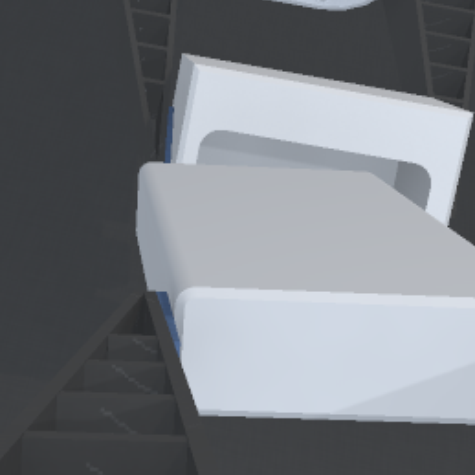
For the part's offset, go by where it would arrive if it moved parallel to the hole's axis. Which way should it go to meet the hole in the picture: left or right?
Right

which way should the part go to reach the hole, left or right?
right

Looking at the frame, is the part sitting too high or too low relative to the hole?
Too high

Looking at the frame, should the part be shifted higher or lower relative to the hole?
Lower

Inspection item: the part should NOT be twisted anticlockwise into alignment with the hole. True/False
True

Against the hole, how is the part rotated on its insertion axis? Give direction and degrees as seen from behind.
Anticlockwise 7°
